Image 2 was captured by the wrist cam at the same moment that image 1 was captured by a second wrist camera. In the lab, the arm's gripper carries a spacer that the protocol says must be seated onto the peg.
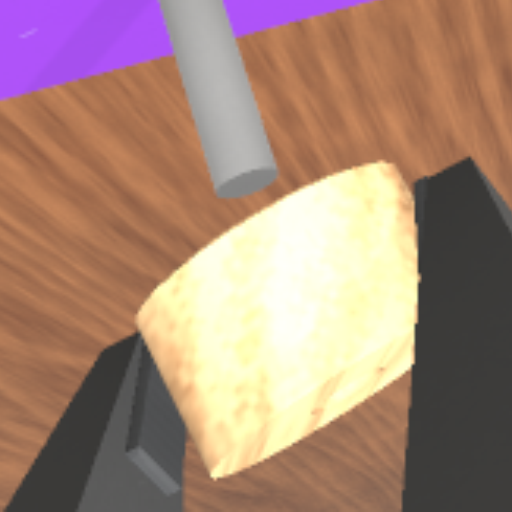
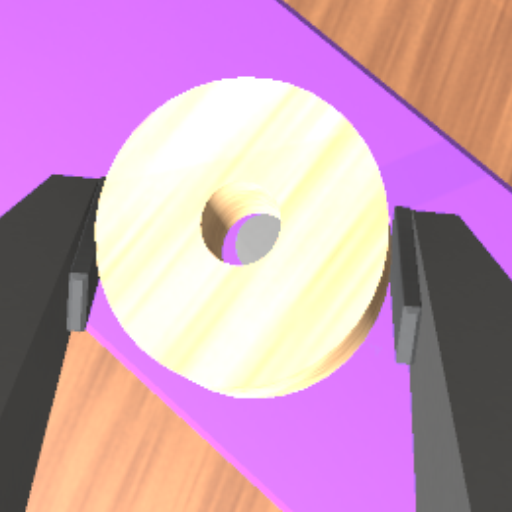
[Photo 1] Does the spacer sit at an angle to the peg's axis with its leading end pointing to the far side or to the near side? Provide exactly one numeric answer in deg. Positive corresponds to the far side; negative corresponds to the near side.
-5
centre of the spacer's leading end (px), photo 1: (268, 243)
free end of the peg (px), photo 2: (264, 244)
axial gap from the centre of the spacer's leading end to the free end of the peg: 6 mm
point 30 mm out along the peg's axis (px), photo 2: (268, 243)
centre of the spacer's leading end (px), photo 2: (258, 250)
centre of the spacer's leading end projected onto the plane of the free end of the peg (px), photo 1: (248, 179)
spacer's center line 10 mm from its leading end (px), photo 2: (246, 231)

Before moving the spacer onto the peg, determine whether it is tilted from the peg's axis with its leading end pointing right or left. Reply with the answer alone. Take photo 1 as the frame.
left

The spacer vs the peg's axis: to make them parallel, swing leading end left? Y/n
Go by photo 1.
no
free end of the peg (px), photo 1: (247, 183)
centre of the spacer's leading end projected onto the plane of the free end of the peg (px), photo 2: (258, 250)
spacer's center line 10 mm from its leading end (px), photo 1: (322, 343)

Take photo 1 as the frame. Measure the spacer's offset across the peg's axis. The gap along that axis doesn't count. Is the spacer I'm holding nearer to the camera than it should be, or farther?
It's nearer than it should be.

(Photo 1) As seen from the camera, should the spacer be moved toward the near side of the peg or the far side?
far

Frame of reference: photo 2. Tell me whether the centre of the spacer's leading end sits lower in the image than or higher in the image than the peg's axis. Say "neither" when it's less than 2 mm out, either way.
neither

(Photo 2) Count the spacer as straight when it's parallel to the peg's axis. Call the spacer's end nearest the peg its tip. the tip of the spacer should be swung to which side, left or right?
left
